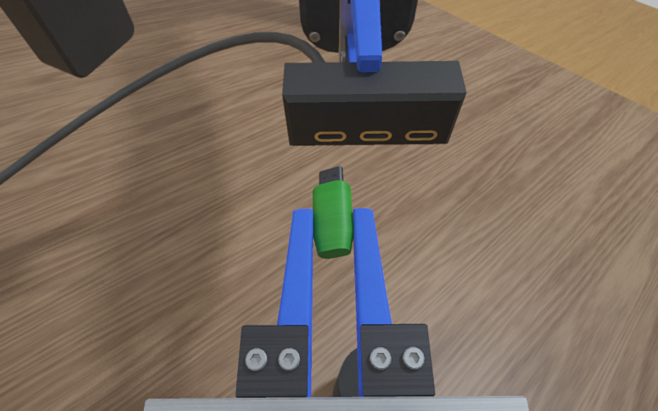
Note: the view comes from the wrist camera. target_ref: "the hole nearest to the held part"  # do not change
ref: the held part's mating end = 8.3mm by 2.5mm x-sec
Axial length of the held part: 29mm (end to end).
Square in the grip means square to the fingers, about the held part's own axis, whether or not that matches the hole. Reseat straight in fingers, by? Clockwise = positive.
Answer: +23°
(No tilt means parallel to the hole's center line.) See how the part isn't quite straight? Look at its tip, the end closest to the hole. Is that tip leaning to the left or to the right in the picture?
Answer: Left
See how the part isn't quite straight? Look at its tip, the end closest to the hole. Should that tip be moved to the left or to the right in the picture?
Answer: Right
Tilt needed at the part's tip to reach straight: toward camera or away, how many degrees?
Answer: Away, 2°
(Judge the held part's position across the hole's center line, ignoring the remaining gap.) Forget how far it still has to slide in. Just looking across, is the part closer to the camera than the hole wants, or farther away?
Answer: farther away
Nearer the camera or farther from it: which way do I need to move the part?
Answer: Nearer the camera.
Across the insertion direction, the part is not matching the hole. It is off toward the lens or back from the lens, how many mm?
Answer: Back from the lens, 1 mm.
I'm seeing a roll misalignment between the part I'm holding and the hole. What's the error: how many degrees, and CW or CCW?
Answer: 23° CCW
